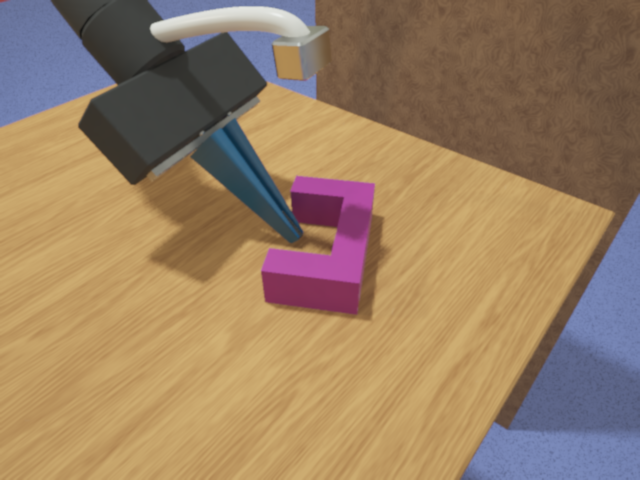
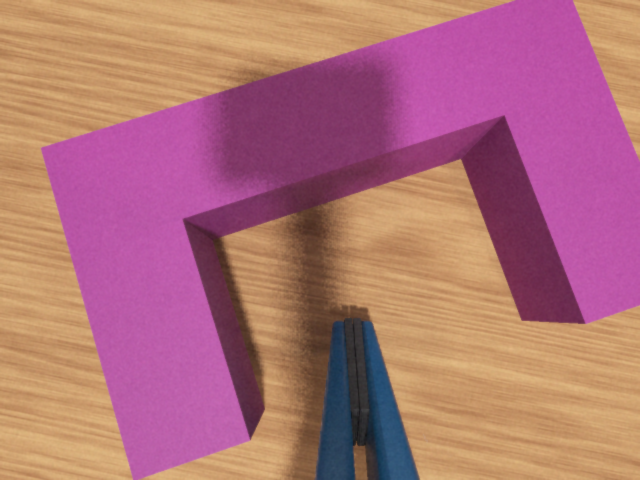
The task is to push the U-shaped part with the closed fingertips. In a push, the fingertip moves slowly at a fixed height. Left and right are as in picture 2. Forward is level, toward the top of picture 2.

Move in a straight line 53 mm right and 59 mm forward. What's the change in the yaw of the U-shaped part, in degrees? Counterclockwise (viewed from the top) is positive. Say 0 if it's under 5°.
14

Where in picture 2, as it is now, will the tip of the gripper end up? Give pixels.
(545, 112)
